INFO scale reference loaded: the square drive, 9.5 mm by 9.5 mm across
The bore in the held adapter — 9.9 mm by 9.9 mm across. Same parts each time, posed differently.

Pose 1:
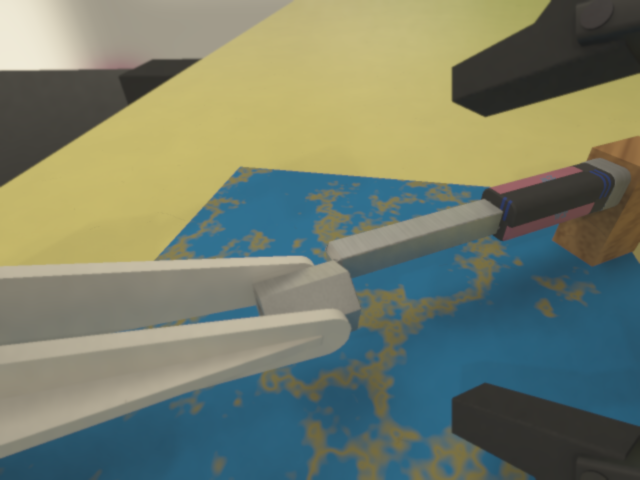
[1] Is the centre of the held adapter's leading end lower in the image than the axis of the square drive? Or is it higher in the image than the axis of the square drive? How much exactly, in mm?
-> 10.0 mm lower

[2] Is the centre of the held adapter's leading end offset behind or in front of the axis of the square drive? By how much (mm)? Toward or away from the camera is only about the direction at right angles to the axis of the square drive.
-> 9.1 mm in front

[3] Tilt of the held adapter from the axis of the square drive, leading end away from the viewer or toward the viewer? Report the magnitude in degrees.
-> 0°

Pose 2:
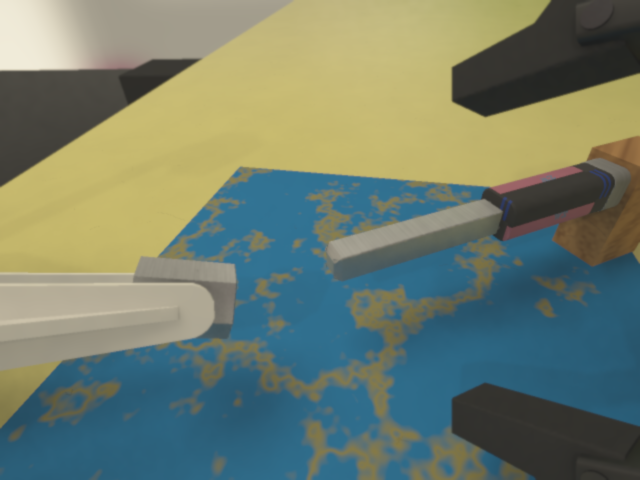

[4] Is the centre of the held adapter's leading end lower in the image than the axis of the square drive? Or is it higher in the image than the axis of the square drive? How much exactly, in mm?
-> 2.4 mm lower

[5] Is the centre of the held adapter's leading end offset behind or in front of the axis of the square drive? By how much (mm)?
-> 3.1 mm in front

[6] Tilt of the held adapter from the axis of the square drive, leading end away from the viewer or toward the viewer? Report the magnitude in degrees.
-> 5° away

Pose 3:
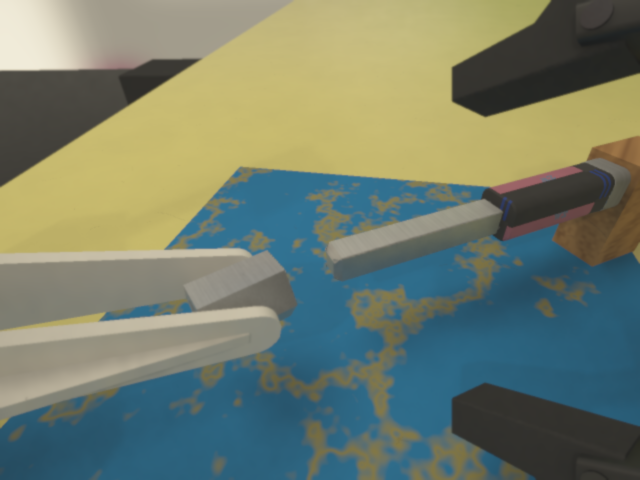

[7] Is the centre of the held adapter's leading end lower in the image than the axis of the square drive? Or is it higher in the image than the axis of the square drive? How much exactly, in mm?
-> 1.4 mm lower

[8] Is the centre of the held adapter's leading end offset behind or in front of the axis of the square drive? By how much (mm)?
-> 3.5 mm in front

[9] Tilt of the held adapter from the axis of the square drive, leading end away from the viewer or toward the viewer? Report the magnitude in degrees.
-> 8° away

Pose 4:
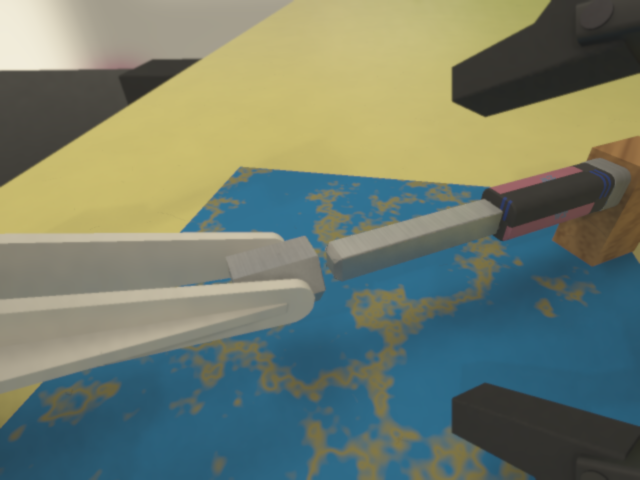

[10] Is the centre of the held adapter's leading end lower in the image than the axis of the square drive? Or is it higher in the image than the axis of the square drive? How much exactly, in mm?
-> 0.0 mm

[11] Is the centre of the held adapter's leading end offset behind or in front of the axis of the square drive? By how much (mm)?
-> 0.0 mm

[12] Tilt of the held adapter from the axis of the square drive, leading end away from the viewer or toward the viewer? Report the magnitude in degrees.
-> 0°
